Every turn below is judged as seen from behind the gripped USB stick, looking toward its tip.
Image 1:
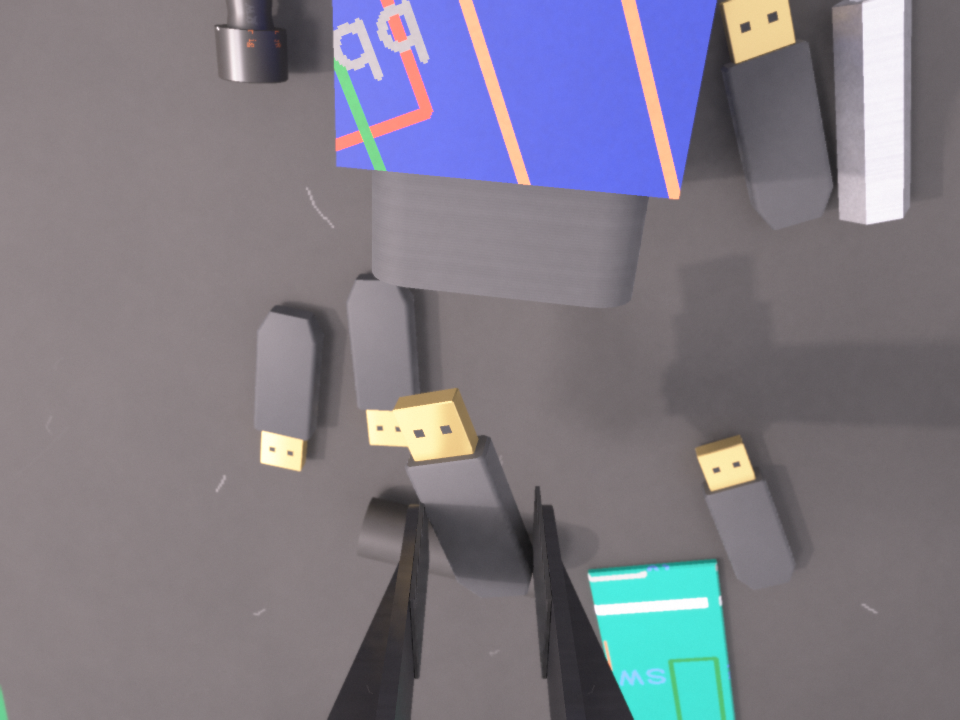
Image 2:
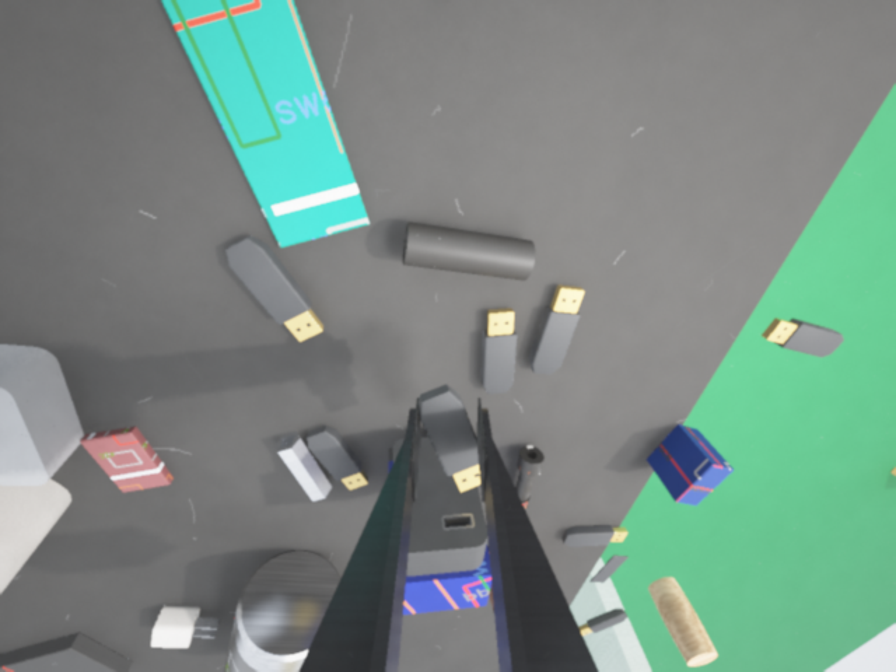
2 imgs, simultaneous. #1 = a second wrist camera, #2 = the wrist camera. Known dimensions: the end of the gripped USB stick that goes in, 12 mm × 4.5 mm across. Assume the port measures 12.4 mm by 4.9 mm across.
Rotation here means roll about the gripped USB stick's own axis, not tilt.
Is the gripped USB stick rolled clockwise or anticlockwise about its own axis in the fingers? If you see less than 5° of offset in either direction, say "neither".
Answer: anticlockwise
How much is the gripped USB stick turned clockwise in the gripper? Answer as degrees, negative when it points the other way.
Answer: -12
